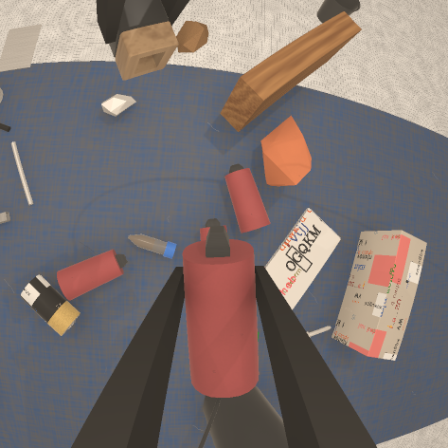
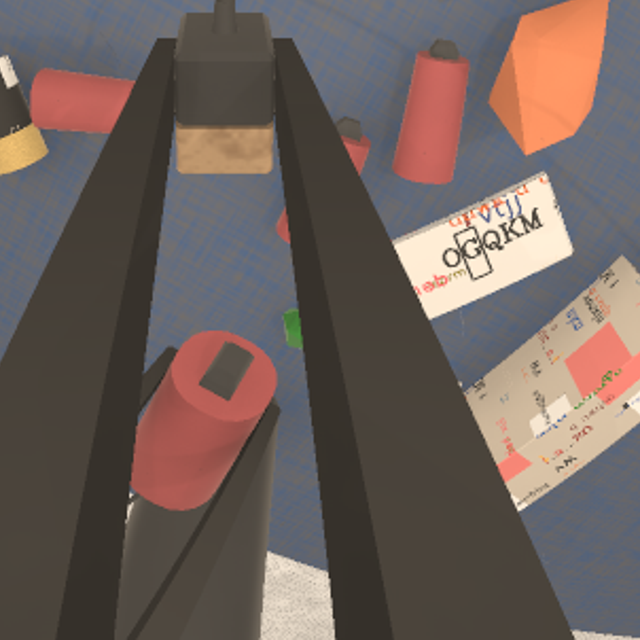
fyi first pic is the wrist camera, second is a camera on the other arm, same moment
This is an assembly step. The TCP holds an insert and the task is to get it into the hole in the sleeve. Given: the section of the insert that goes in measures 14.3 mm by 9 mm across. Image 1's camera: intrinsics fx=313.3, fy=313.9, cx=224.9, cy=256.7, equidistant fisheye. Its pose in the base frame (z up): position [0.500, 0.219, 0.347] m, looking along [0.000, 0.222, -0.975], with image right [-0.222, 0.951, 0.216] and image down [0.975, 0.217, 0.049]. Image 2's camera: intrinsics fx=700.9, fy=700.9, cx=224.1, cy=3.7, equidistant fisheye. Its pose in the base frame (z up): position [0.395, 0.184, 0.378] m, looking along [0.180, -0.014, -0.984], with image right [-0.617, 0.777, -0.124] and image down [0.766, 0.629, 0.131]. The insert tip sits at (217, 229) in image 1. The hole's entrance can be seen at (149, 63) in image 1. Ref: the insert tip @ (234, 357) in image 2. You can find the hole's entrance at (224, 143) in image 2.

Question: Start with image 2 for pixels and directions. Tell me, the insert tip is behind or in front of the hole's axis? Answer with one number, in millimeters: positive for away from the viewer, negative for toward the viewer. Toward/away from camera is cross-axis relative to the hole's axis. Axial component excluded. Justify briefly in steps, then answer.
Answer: Image 2: tip at (234, 357), hole at (224, 143)
Image 1: tip at (217, 229), hole at (149, 63)
Let g be the gap along the axis, d the offset away from image 2's camera, and s the offset to the right in image 2
s ≈ 2.4 mm
In image 2 it looks 55.6 mm out along the axis: 0.86 g - 0.5 d = 55.6
In image 1 it looks 64.4 mm out along the axis: 0.94 g + 0.32 d + 0.1 s = 64.4
Solving: g = 66.9 mm, d = 3.9 mm
Answer: 3.9
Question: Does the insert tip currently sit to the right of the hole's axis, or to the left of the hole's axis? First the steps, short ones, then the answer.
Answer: Tip at (234, 357), hole at (224, 143)
Gap along the axis ≈ 66.7 mm
Pushed straight in, it lands at (236, 133)
Its miss has a component of 11.9 px to the right
Scale that way ≈ 5.0 px/mm
Offset = 11.9 / 5.0 = 2.4 mm
Answer: Right
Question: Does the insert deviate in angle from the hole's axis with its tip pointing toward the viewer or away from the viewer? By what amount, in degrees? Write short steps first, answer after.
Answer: Tip at (234, 357)
50 mm back along its center line: (189, 437)
If it were straight, that would be at (232, 463)
The difference has a component of 20.5 px away from the viewer
At about 2.56 px/mm, that's 20.5 / 2.56 = 8.0 mm
Its tail end leans asin(8.0 / 50) = 9° that way, so its tip points toward the viewer
Answer: Toward, 9°
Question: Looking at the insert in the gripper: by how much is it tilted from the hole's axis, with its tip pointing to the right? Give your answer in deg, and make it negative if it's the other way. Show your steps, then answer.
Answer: Tip at (234, 357)
50 mm back along its center line: (189, 437)
If it were straight, that would be at (232, 463)
The difference has a component of 44.2 px to the left
At about 3.33 px/mm, that's 44.2 / 3.33 = 13.3 mm
Its tail end leans asin(13.3 / 50) = 15° that way, so its tip points to the right
Answer: 15
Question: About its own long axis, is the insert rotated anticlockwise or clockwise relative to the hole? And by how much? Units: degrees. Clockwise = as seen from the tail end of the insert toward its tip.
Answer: Anticlockwise, 24°
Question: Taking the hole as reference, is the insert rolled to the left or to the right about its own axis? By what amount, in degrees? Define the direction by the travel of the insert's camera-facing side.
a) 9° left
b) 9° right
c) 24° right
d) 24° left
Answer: d
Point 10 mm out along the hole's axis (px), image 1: (158, 87)
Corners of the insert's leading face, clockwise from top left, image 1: (210, 226), (223, 225), (224, 232), (209, 232)
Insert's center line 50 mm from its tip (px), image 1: (222, 337)
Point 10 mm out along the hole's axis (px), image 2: (224, 185)
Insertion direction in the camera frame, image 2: [0.00, -0.95, -0.32]
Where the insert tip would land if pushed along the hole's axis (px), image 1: (153, 65)
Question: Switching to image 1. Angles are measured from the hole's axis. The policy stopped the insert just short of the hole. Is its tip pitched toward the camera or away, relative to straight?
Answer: Its tip is pitched toward the camera.
